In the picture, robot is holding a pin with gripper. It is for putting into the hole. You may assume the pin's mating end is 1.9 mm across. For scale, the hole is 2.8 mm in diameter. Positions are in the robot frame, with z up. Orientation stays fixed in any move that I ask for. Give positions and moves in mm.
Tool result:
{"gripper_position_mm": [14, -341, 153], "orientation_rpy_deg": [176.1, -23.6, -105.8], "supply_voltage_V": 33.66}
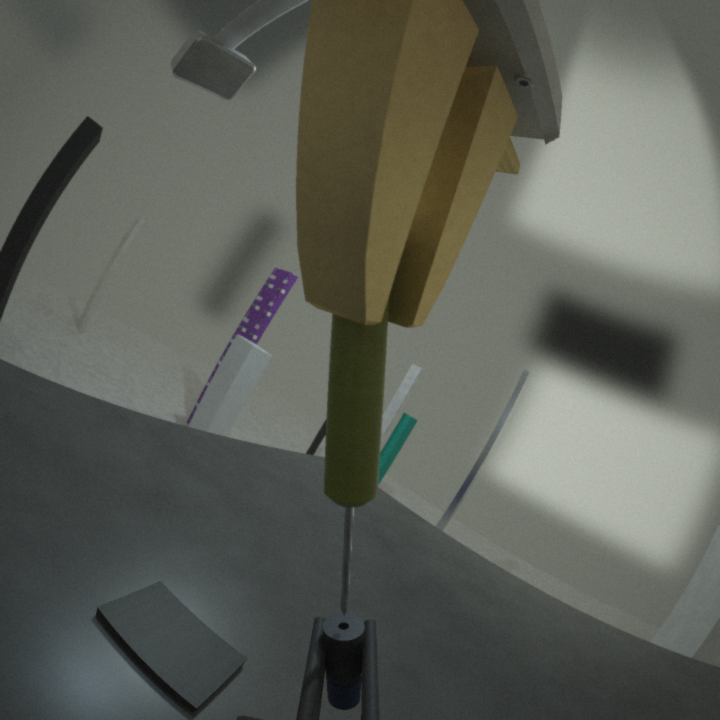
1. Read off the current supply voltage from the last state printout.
33.66 V
